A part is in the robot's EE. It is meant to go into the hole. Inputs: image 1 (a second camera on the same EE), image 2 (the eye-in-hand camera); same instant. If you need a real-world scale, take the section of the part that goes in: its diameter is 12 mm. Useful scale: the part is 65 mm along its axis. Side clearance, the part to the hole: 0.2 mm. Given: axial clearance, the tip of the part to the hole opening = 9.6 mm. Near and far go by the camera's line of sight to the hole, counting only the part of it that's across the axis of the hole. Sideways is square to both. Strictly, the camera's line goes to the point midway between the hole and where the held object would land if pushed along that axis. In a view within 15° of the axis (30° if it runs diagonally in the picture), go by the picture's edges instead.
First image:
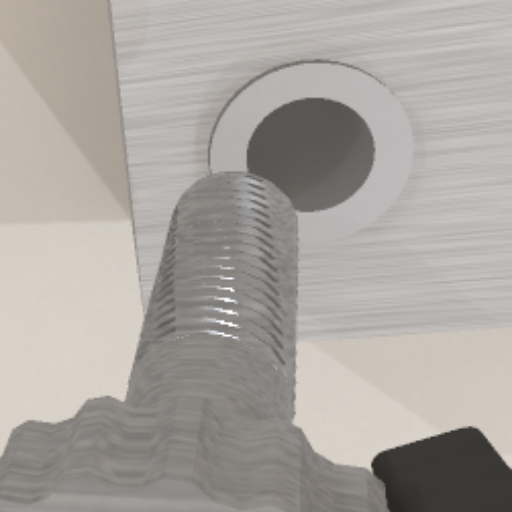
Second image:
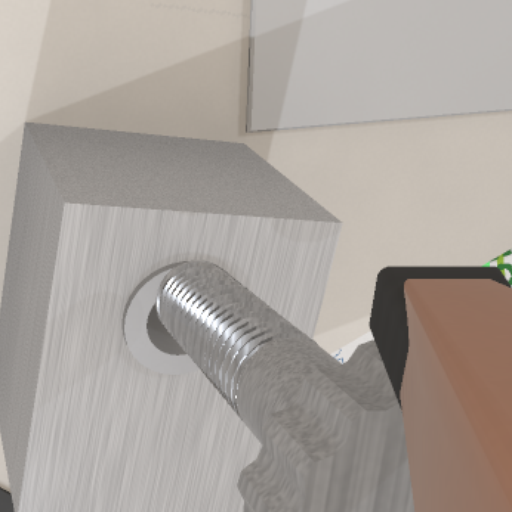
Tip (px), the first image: (233, 224)
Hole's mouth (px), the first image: (309, 155)
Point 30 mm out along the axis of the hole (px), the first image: (377, 263)
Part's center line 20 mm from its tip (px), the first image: (220, 317)
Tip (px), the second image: (194, 298)
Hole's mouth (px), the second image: (184, 321)
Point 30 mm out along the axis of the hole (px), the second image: (254, 433)
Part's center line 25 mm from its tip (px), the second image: (257, 360)
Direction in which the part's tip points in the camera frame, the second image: [-0.23, -0.18, 0.96]
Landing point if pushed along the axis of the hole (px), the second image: (175, 270)
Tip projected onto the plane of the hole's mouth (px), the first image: (222, 193)

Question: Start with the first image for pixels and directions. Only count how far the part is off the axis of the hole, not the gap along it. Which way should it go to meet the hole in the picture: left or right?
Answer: Right

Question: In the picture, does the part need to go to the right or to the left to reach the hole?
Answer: It needs to go to the right.

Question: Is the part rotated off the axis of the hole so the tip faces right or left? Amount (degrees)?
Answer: 10 deg right

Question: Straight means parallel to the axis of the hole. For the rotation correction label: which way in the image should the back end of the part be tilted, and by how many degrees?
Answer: Right, 10°

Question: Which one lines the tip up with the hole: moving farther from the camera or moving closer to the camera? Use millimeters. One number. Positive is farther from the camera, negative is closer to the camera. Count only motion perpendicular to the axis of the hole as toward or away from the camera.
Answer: 0
